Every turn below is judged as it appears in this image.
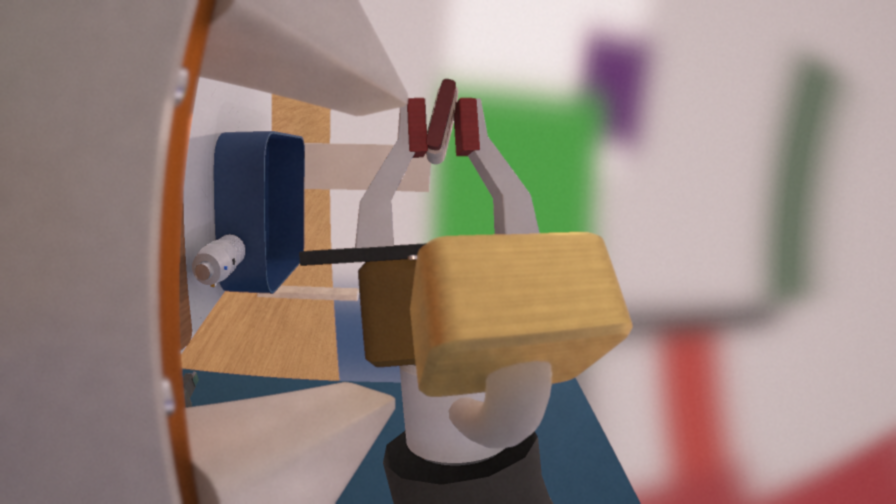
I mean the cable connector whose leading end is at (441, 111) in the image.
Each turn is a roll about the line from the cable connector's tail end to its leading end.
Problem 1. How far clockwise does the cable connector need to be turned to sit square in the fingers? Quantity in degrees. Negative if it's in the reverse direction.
-17

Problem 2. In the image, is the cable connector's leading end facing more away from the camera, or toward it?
Toward

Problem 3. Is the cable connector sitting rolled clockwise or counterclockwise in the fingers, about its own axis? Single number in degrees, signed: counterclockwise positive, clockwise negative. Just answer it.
-17
